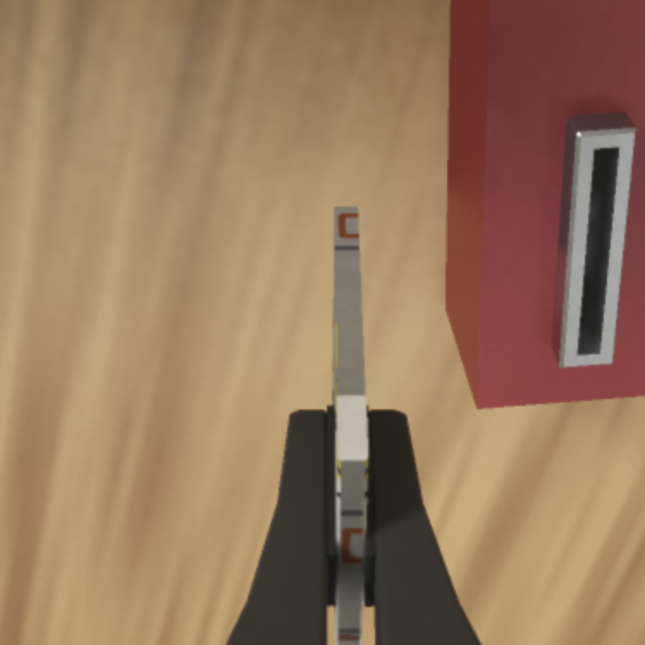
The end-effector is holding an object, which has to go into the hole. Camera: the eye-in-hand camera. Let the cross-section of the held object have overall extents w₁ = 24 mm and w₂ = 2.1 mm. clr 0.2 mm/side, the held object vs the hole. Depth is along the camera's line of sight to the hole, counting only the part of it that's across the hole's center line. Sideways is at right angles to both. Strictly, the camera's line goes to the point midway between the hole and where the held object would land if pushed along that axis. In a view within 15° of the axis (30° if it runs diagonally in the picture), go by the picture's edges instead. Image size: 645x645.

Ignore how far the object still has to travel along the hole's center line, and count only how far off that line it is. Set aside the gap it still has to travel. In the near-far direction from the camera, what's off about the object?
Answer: It's too near the camera.
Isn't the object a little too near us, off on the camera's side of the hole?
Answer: Yes
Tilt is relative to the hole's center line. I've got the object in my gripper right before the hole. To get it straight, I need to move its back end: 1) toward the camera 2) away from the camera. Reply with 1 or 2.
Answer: 1
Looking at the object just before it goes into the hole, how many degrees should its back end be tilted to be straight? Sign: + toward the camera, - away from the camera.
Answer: +3°
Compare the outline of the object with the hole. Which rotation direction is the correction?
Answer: Counterclockwise
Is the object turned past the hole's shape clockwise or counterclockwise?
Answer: clockwise
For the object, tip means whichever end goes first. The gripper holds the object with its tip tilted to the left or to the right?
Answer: The tip is tilted to the right.
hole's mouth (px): (597, 256)
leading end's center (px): (344, 313)
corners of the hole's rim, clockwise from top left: (593, 148), (619, 146), (600, 353), (576, 355)
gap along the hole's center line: 11.7 mm
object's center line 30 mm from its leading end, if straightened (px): (384, 528)
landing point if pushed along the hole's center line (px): (332, 252)
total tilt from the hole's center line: 7°
